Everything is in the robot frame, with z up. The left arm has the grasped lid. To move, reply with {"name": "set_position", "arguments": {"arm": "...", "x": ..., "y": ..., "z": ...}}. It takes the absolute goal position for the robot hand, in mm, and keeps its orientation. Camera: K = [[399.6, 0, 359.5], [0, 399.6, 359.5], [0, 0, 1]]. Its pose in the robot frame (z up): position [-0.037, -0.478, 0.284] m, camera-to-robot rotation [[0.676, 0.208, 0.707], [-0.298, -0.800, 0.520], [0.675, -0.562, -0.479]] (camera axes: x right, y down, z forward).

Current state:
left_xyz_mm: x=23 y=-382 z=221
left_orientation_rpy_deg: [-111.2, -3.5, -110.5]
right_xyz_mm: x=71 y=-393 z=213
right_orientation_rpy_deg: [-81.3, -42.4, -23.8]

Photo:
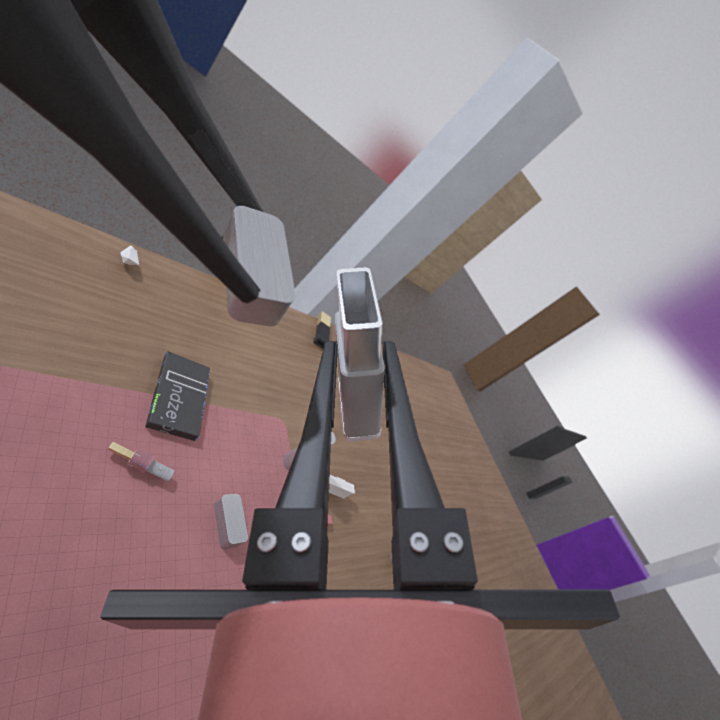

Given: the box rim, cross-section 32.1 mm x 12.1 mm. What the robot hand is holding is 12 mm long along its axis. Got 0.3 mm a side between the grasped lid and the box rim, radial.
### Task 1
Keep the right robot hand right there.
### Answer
{"name": "set_position", "arguments": {"arm": "right", "x": 71, "y": -393, "z": 213}}
